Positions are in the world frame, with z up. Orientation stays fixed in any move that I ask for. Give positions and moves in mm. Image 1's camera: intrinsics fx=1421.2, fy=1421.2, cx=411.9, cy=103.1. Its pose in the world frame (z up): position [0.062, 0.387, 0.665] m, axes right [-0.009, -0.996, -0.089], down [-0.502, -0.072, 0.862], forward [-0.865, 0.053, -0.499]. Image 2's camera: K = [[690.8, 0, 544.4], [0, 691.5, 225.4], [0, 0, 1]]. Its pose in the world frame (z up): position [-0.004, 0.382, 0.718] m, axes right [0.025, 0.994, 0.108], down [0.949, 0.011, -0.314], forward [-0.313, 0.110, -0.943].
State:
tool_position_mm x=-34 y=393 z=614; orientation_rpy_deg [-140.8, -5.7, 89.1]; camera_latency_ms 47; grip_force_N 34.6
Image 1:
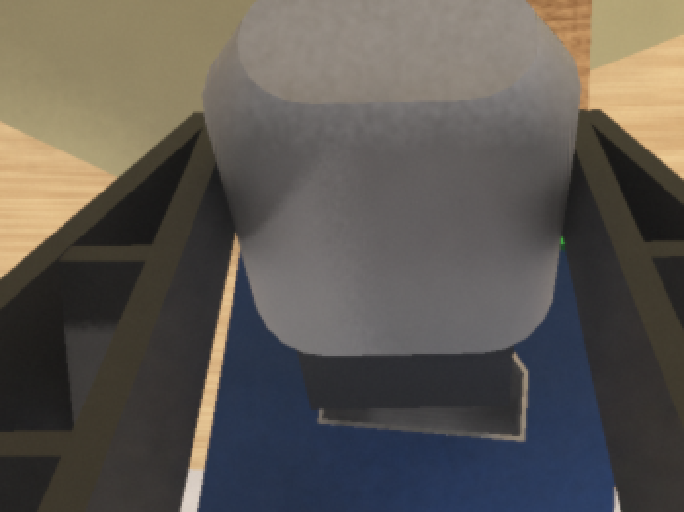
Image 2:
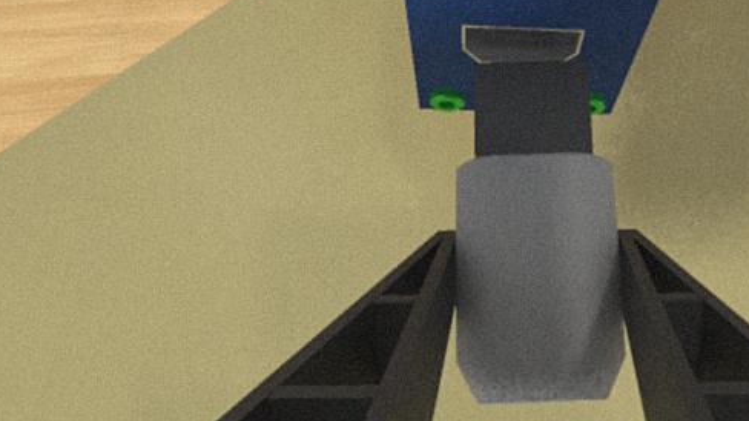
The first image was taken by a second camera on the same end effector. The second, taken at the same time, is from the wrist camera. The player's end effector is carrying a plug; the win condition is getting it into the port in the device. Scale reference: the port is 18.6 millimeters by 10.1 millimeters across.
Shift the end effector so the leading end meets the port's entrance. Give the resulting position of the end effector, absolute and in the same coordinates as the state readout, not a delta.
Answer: x=-40 y=392 z=613

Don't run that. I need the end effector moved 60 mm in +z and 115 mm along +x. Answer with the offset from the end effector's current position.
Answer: x=115 y=0 z=60
